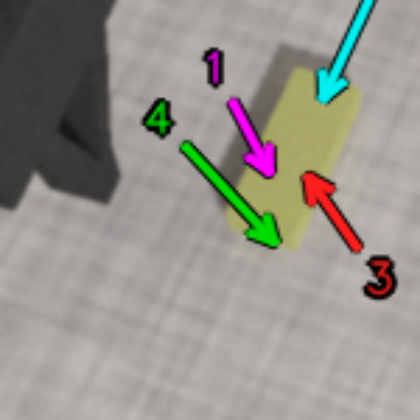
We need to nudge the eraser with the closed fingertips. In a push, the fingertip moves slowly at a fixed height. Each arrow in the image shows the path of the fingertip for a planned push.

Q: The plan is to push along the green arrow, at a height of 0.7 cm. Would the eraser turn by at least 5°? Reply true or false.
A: true
